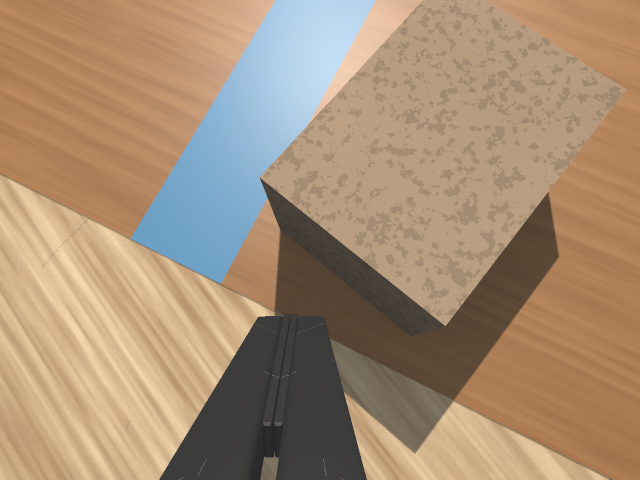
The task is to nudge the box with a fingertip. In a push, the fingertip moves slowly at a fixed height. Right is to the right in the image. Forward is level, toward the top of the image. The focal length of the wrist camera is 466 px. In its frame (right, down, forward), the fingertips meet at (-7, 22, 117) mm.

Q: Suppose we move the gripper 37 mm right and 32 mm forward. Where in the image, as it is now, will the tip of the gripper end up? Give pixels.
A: (433, 204)

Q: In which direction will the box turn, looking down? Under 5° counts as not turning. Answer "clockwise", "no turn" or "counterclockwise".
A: counterclockwise
